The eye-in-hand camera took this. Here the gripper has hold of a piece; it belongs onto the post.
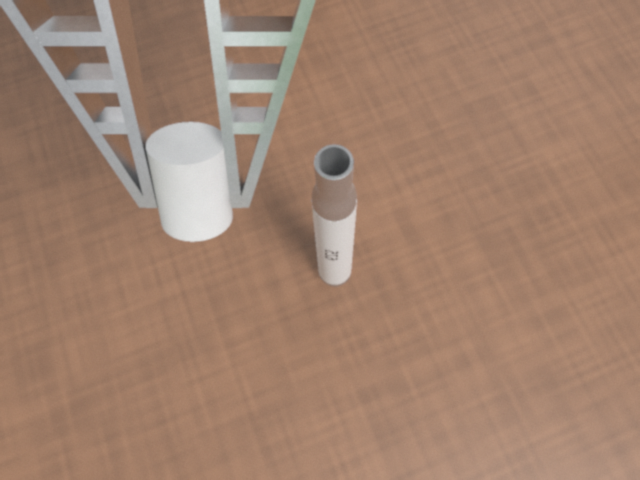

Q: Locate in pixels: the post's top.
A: (333, 161)
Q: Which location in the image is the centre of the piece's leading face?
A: (197, 218)
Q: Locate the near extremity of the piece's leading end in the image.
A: (202, 241)
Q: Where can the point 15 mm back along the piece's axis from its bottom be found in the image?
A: (189, 168)
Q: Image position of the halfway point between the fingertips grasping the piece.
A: (196, 201)
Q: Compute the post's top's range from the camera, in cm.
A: 15.9 cm
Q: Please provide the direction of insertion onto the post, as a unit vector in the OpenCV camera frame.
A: [0.03, 0.34, 0.94]
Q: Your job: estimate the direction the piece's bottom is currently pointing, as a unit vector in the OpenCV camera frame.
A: [-0.03, 0.74, 0.67]
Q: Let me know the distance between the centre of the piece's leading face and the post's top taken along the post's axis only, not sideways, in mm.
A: 12.5
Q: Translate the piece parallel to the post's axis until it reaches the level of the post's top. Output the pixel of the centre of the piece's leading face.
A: (208, 236)
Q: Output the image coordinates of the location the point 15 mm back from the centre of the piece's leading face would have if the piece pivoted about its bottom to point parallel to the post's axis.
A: (181, 193)
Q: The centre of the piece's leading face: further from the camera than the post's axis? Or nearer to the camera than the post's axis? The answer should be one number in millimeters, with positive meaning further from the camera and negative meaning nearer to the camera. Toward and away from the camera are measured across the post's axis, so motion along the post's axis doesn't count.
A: -12.4
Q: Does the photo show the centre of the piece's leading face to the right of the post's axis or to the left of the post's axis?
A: Left
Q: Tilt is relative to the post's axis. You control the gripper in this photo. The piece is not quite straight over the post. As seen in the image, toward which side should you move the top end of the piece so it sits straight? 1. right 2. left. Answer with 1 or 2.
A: 2
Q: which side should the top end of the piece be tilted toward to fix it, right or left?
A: left
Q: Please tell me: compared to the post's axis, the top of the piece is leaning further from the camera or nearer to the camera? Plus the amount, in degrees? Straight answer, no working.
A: 26° further
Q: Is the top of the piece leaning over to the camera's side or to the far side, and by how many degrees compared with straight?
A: To the far side, 26 degrees.
